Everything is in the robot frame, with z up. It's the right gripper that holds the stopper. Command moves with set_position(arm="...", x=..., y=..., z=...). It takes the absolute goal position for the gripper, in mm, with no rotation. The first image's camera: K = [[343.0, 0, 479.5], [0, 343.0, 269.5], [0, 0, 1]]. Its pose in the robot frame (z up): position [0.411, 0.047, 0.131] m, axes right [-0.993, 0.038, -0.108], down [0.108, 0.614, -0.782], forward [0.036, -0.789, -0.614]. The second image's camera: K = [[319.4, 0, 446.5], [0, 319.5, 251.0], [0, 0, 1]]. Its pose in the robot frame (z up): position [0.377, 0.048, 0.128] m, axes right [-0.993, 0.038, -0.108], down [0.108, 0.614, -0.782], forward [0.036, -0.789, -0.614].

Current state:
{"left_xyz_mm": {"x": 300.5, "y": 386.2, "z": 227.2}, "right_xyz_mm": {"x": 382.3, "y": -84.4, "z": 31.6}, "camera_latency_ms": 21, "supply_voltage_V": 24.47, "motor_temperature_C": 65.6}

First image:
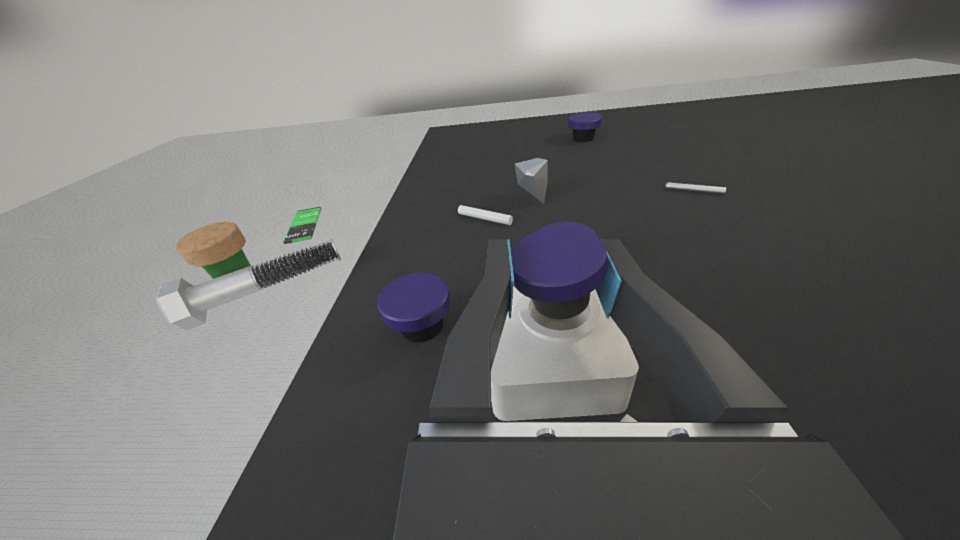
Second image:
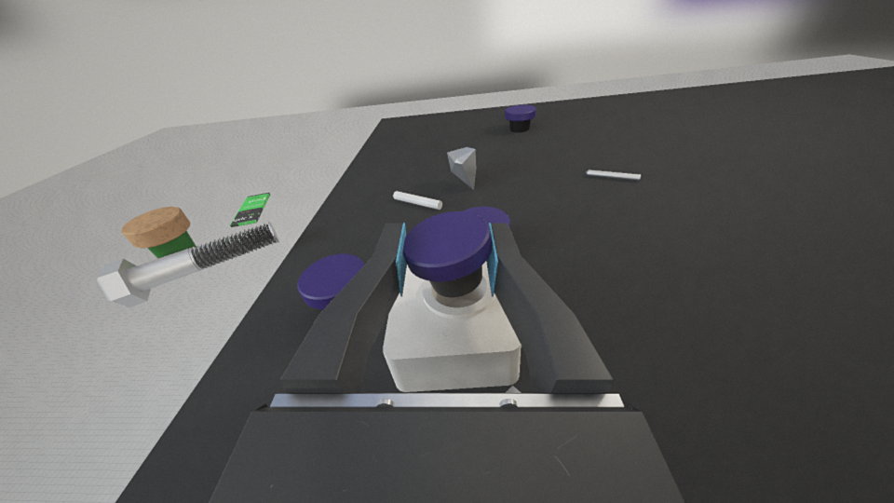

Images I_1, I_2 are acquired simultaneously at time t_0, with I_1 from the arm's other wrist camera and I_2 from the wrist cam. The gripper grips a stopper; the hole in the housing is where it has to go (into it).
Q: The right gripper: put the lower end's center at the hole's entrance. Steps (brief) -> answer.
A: Now at {"x": 382.3, "y": -84.4, "z": 31.6}
Move by {"x": -0.4, "y": -4.5, "z": -10.3}
x: 382.3 - 0.4 = 381.9
y: -84.4 - 4.5 = -88.9
z: 31.6 - 10.3 = 21.3
So: set_position(arm="right", x=381.9, y=-88.9, z=21.3)
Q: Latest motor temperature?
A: 65.6 C
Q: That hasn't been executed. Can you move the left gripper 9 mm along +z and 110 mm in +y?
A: set_position(arm="left", x=300.5, y=496.2, z=236.2)
